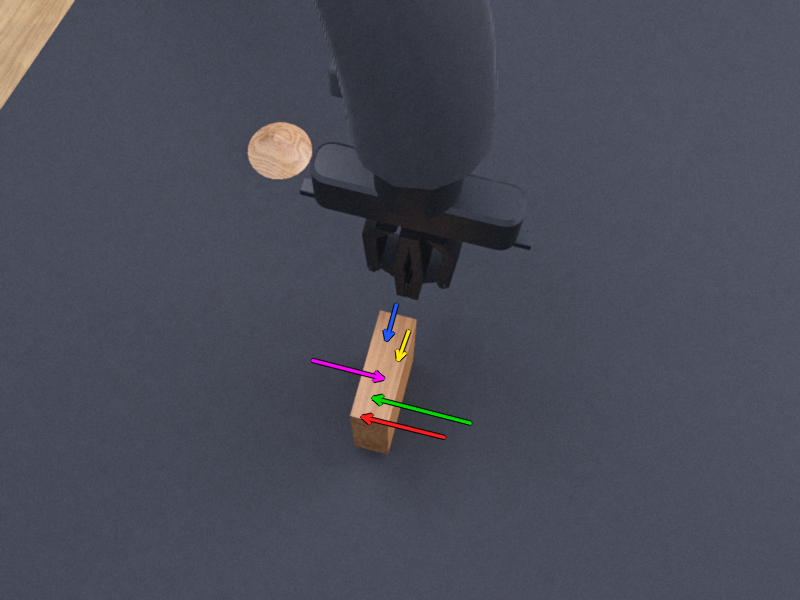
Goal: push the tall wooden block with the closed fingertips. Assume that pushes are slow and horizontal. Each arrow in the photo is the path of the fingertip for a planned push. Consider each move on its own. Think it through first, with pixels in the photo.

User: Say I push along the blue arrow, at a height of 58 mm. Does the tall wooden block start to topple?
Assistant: Center of mass: (384, 385)
Path: (396, 304) to (386, 339)
The push is 58 mm up, and the edge of the base is 34 mm past the center of mass.
Tipping takes table friction over about 0.6, and most tables have less.
Answer: No.

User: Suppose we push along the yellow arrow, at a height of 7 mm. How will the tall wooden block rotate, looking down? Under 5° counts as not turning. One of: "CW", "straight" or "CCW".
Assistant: Center of mass: (384, 385)
Path: (408, 331) to (398, 359)
The line of the push goes through the center of mass.
That leaves almost no lever to turn it.
Answer: straight
